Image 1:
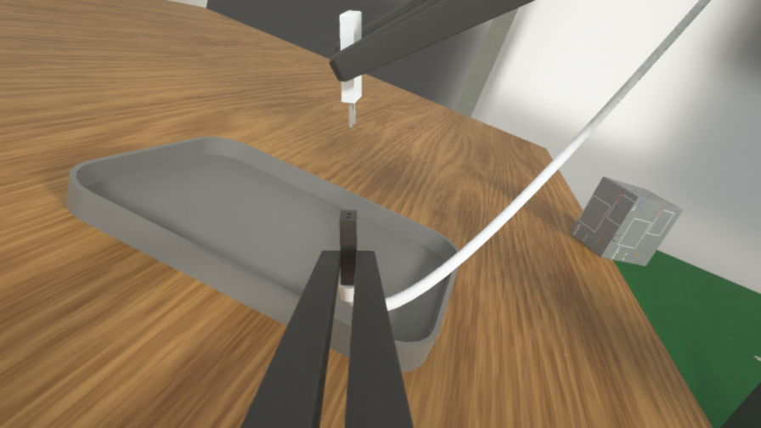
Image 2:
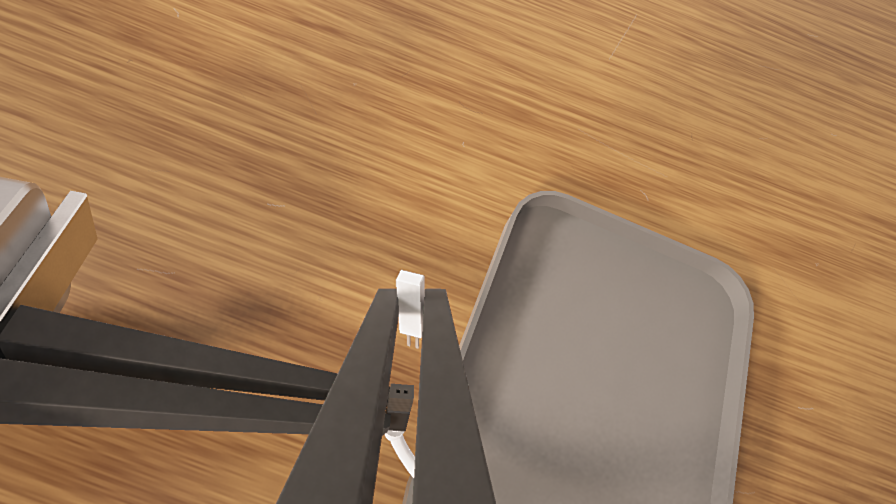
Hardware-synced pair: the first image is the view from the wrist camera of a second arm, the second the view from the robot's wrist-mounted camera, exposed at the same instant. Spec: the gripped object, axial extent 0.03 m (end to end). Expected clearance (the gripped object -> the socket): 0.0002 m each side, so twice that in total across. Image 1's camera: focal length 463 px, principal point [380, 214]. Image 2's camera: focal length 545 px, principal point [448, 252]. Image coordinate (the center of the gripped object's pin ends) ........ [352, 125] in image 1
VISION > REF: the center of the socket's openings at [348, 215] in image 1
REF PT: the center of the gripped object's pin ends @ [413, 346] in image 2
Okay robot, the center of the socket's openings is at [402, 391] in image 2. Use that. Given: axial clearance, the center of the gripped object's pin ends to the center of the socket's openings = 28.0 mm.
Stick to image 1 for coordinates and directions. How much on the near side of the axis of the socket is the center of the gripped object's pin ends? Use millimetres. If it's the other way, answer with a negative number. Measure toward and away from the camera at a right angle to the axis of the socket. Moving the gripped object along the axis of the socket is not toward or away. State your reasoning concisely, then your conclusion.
Image 1: leading end at [352, 125], socket at [348, 215]
Image 2: leading end at [413, 346], socket at [402, 391]
Let g be the gap along the axis, d the offset away from image 1's camera, and s the offset to the right in image 1
s ≈ 1.4 mm
In image 1 it looks 25.5 mm out along the axis: 0.91 g + 0.42 d = 25.5
In image 2 it looks 0.3 mm across the axis (right is positive): 0.98 d + 0.19 s = 0.3
Solving: g = 28.0 mm, d = 0.0 mm
Final answer: 0.0
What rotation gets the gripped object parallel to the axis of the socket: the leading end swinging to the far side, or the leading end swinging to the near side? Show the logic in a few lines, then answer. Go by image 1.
If it were straight, the gripped object would be seen about 76° from end-on
It's seen about 68° from end-on
Its back end leans 76 - 68 = 8° to the near side, so its leading end points to the far side
Final answer: Near side
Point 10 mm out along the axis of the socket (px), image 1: [348, 184]
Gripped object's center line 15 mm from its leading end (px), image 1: [351, 72]
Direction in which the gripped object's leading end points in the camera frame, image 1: [-0.02, 0.84, 0.54]
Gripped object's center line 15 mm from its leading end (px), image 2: [411, 313]
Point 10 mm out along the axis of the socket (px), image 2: [405, 375]
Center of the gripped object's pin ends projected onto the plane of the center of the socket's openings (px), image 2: [402, 395]
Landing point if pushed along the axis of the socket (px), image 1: [352, 215]
